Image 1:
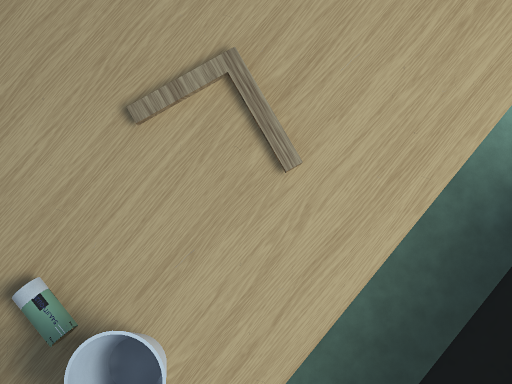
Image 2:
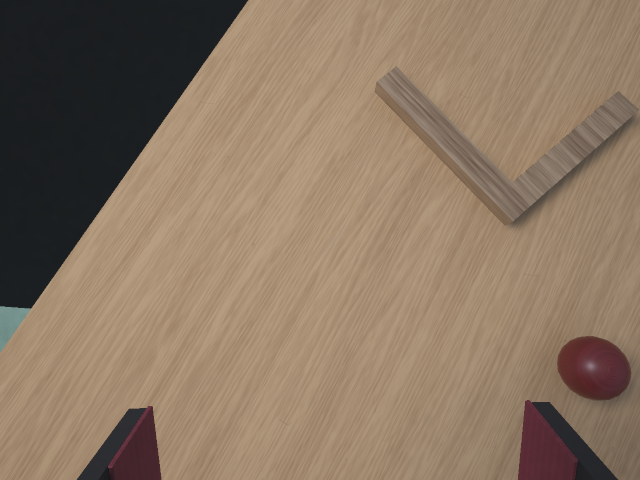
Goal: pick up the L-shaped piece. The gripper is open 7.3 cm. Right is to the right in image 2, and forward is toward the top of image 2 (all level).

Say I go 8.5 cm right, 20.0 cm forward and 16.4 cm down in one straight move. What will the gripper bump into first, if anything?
Nothing
